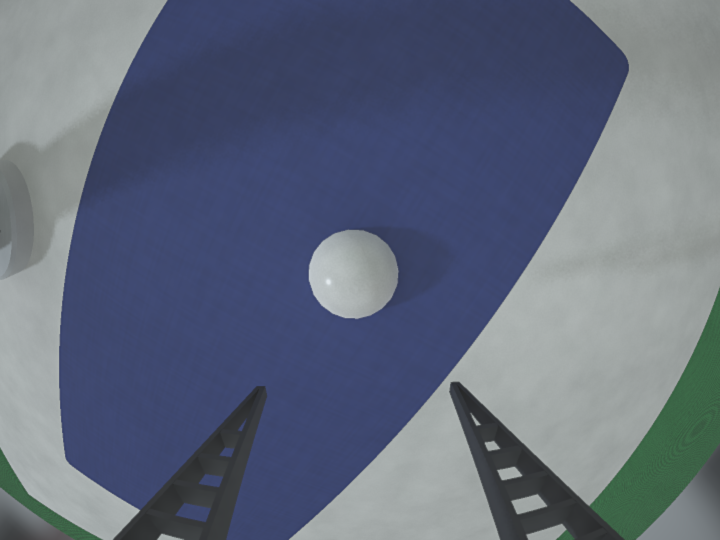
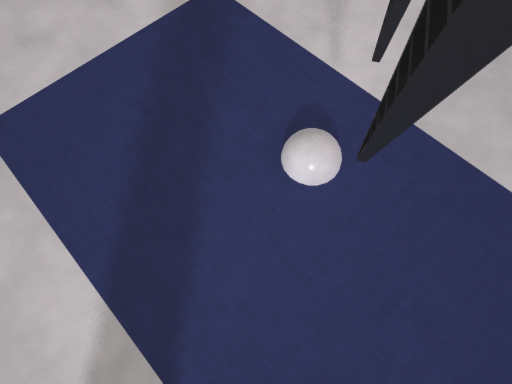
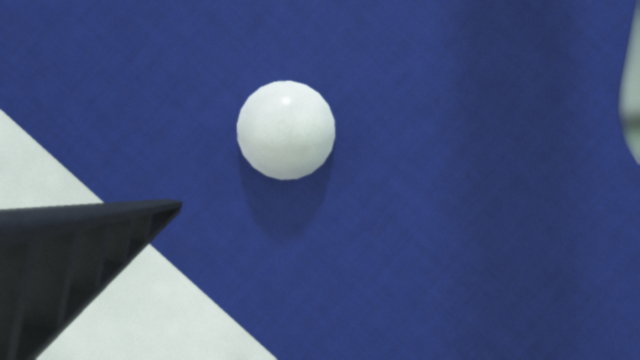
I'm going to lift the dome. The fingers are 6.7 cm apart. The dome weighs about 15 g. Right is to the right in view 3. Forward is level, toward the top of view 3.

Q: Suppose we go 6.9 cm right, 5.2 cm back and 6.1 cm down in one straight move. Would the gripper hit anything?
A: No.
